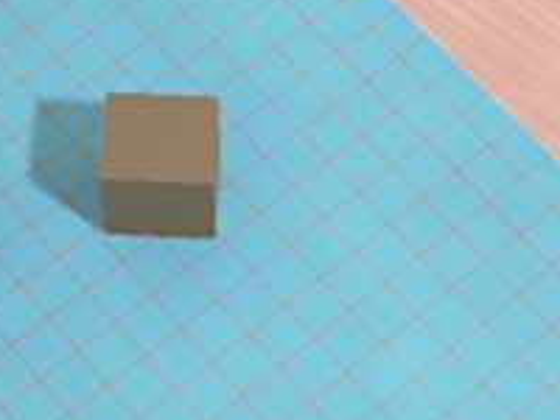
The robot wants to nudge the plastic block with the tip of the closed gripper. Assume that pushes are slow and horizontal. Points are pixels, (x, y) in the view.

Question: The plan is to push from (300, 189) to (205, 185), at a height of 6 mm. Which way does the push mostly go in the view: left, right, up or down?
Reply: left

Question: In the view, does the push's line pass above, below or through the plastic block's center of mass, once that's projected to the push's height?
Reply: Through it

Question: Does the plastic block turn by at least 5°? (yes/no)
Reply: no
